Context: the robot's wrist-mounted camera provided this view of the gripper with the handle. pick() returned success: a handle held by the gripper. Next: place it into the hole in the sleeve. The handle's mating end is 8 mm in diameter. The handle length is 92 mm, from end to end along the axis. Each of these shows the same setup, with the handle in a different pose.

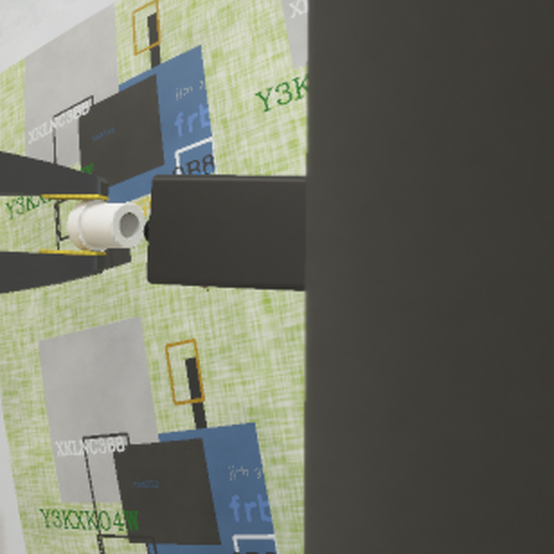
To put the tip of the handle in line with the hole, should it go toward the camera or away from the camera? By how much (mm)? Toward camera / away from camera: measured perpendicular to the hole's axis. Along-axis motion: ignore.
Away, 2 mm
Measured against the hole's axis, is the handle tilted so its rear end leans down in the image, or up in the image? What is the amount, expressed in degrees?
Down, 0.7 deg
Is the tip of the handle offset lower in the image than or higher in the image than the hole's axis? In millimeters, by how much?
Lower, 2 mm
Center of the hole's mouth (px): (129, 225)
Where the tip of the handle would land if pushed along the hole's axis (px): (125, 230)
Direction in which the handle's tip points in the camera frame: [-0.82, -0.04, 0.57]

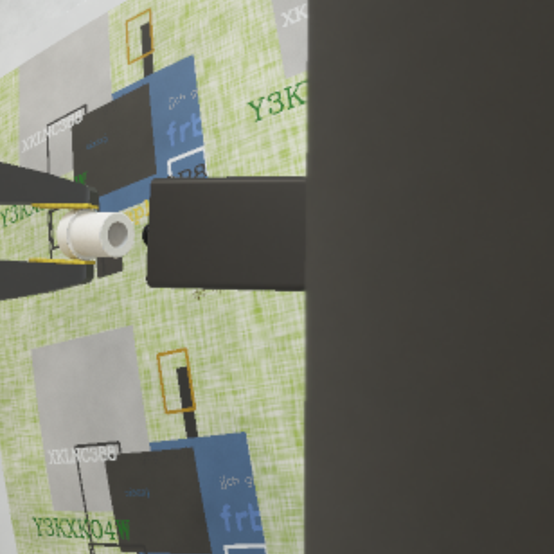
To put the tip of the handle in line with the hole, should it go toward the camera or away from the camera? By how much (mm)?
0 mm
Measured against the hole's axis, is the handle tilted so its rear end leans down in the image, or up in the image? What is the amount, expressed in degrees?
0.0 deg
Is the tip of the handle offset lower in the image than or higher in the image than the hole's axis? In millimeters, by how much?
0 mm
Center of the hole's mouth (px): (118, 234)
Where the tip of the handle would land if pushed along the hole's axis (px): (118, 234)
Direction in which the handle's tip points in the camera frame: [-0.82, -0.02, 0.57]

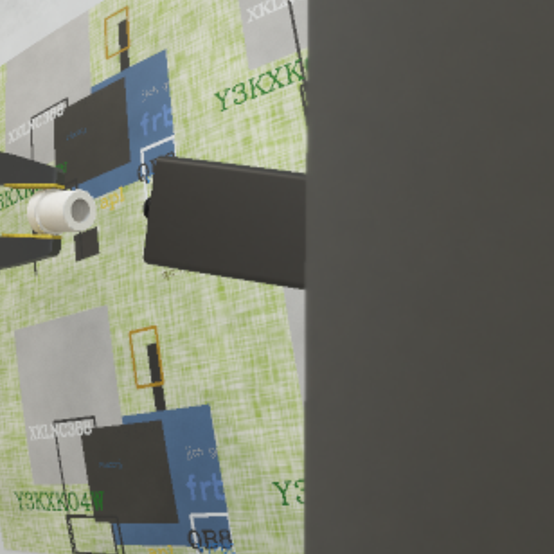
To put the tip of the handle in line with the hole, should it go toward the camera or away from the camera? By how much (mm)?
Away, 3 mm
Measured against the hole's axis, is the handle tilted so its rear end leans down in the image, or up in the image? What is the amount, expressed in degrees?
Down, 6.7 deg
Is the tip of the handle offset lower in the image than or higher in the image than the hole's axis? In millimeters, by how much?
0 mm
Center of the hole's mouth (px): (80, 210)
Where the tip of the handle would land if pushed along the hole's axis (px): (74, 211)
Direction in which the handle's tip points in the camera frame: [-0.82, -0.13, 0.56]

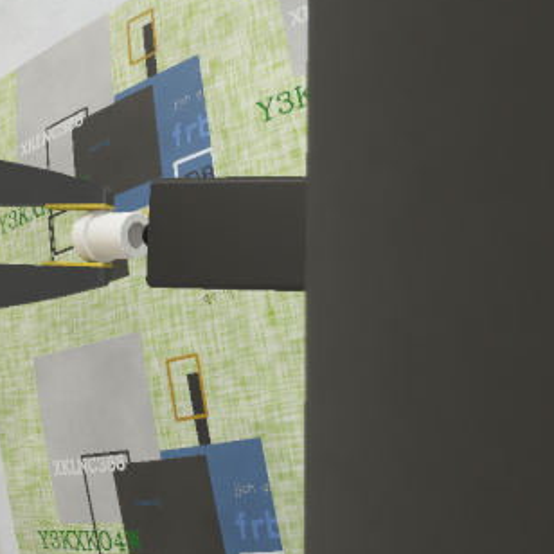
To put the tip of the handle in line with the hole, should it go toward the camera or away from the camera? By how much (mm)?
0 mm
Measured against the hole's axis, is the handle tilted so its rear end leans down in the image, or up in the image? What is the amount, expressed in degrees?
Down, 1.0 deg
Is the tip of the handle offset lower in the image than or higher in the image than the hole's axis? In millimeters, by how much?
0 mm
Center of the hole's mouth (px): (137, 235)
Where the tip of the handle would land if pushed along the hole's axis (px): (137, 235)
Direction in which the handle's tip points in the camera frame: [-0.82, -0.02, 0.57]

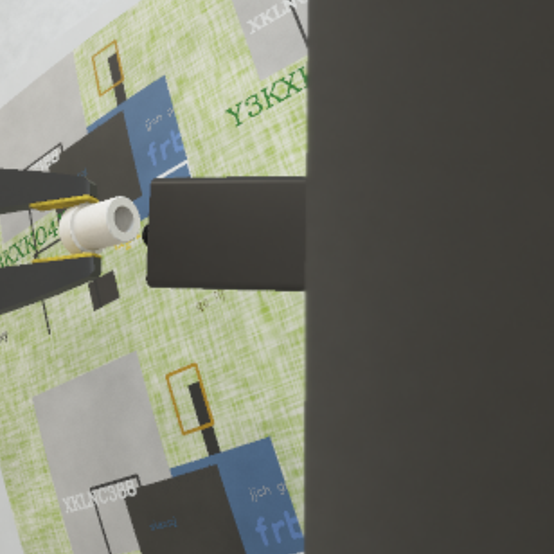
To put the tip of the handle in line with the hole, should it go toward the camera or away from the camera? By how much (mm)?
0 mm
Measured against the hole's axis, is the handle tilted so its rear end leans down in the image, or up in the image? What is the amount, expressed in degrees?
Down, 9.0 deg
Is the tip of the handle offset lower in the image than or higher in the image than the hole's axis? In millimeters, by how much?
Lower, 7 mm
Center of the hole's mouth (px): (124, 219)
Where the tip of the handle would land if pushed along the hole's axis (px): (129, 240)
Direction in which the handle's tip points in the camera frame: [-0.82, -0.02, 0.57]

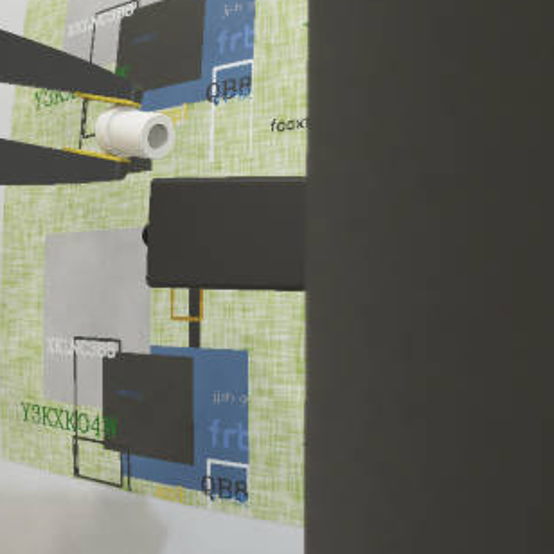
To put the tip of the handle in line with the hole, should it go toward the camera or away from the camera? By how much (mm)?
Away, 1 mm
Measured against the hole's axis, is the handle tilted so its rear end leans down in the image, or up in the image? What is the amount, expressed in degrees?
Up, 11.9 deg
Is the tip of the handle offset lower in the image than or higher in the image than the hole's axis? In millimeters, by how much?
Lower, 31 mm
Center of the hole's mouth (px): (158, 137)
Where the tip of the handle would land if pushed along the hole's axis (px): (131, 228)
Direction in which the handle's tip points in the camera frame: [-0.82, -0.02, 0.57]

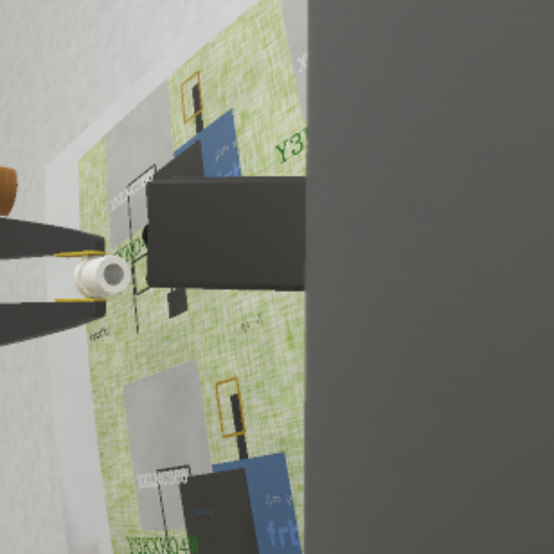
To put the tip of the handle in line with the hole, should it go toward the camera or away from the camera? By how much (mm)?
Away, 7 mm
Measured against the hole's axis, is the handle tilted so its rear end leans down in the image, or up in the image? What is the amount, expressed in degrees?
Down, 8.3 deg
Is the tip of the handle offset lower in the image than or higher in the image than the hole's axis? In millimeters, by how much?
Higher, 11 mm
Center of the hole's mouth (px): (113, 274)
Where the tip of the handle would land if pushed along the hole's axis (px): (91, 249)
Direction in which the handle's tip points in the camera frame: [-0.82, -0.02, 0.57]

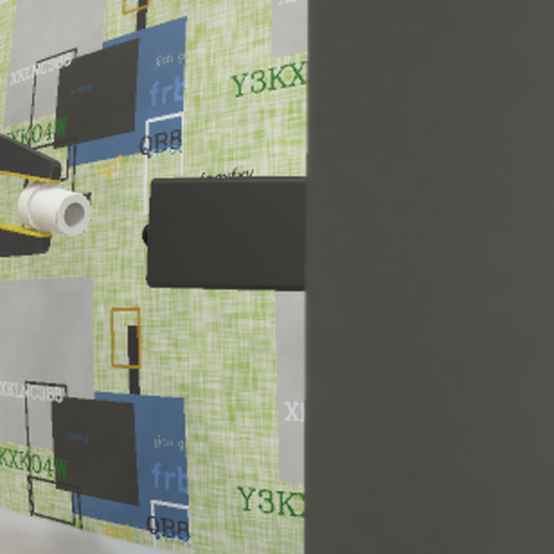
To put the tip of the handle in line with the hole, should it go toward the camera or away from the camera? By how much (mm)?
Toward, 7 mm
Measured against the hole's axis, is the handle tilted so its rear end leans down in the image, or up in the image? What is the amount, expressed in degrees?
Up, 10.0 deg
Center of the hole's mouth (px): (74, 215)
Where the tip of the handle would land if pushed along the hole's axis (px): (89, 217)
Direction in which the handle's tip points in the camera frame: [-0.82, -0.02, 0.57]
